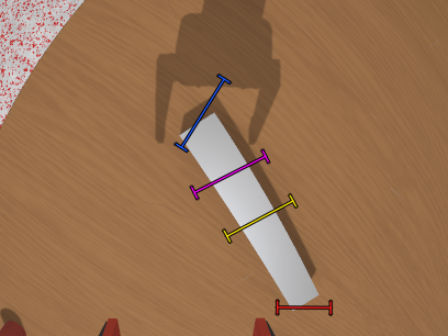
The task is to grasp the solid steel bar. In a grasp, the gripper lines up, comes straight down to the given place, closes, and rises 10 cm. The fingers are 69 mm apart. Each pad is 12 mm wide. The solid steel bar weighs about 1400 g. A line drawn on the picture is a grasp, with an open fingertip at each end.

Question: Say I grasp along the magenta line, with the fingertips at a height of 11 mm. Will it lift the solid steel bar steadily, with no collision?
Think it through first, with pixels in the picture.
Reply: Open fingertips: [194, 192] and [265, 156]
Way in: clear.
The fingers overlap it by 15 mm from their tips.
Width at the pads: 33 mm
Once gripped, the pads press on it about 5° from head-on.
Weight: about 1400 g
Center of mass: [259, 222], 52 mm horizontally from the middle of where it's gripped
That's more twist than the pads can resist.
Answer: No.
